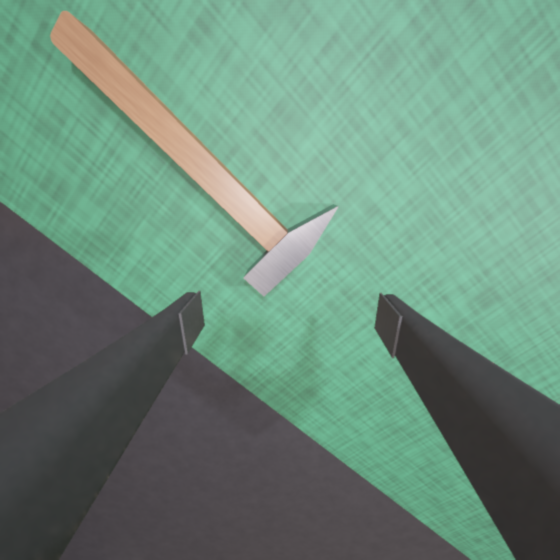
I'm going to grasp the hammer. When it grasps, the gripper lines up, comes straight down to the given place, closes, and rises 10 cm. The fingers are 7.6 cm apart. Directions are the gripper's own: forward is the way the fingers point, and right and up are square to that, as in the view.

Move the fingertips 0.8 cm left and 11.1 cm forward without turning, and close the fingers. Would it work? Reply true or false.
true
